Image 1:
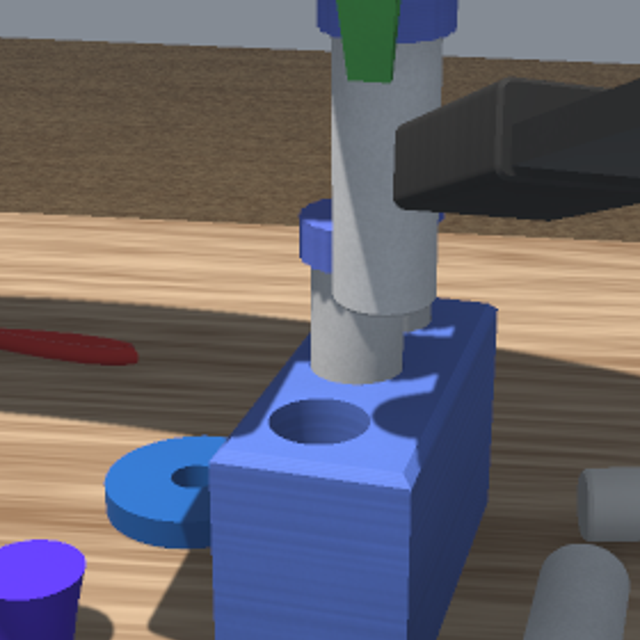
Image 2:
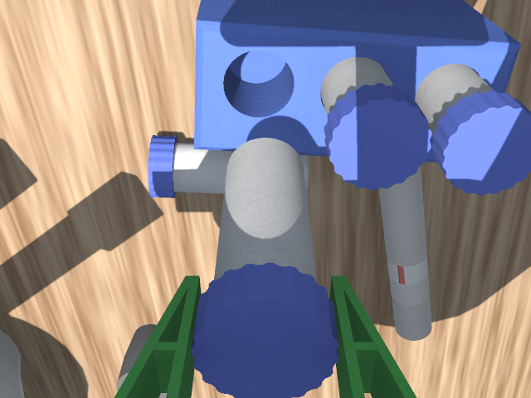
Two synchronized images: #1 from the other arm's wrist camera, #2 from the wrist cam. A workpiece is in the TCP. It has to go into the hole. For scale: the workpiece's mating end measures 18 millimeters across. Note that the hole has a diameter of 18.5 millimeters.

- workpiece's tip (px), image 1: (384, 298)
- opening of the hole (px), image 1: (319, 421)
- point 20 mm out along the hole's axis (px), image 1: (319, 319)
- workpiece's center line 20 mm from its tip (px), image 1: (385, 190)
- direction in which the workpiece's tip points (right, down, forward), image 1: [-0.02, 0.91, 0.42]
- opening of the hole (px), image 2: (258, 84)
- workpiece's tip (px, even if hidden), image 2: (265, 170)
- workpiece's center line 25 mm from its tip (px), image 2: (265, 233)
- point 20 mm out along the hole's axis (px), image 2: (261, 117)
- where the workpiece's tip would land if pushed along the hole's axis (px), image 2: (261, 124)
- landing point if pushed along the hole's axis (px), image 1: (382, 424)
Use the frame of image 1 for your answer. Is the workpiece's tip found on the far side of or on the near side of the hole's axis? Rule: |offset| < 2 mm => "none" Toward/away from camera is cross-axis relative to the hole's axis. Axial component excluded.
none
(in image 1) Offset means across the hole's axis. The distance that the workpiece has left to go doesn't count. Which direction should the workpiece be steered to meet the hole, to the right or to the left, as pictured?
It should be steered to the left.
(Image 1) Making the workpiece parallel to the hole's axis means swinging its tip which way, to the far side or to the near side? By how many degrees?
2° to the near side
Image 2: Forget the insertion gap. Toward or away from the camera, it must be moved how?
Toward the camera
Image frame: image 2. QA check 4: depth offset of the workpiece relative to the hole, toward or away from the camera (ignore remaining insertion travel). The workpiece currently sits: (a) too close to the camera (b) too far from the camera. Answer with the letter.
b
